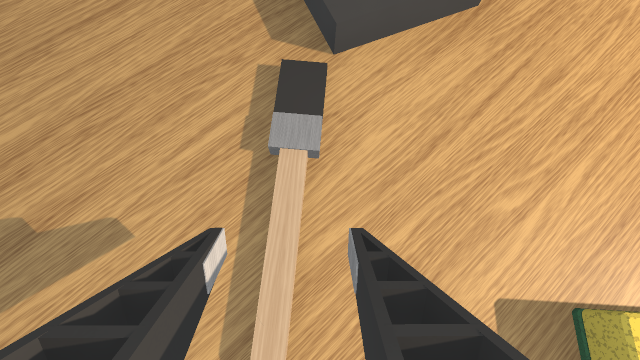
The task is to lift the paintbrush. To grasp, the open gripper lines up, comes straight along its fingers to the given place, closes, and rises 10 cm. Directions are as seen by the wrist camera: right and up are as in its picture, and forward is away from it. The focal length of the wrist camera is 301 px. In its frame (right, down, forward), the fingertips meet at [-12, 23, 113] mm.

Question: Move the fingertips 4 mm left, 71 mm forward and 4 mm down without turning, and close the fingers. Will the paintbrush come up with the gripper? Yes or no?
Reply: Yes

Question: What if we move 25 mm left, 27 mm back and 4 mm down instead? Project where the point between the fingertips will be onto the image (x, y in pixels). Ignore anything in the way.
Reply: [190, 275]

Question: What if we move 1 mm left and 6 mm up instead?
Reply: [284, 224]

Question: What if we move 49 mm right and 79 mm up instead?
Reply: [417, 30]

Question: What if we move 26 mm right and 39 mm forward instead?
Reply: [346, 225]
